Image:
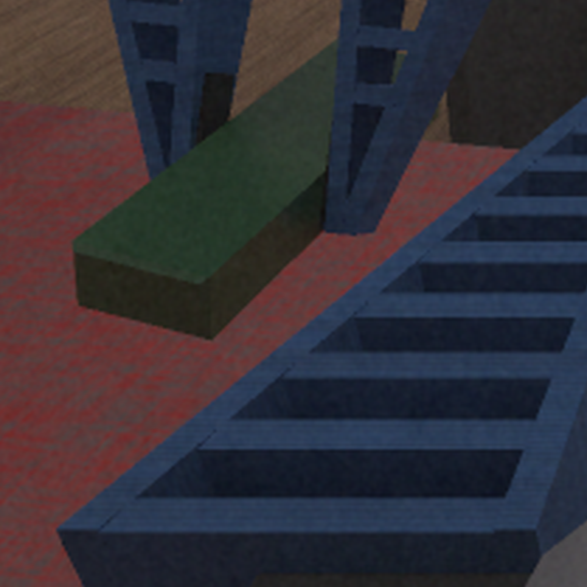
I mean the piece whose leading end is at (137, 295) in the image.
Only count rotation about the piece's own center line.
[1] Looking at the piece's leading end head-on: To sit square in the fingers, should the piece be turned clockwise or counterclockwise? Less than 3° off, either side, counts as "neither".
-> Counterclockwise
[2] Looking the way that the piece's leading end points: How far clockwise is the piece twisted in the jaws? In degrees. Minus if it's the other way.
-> -9
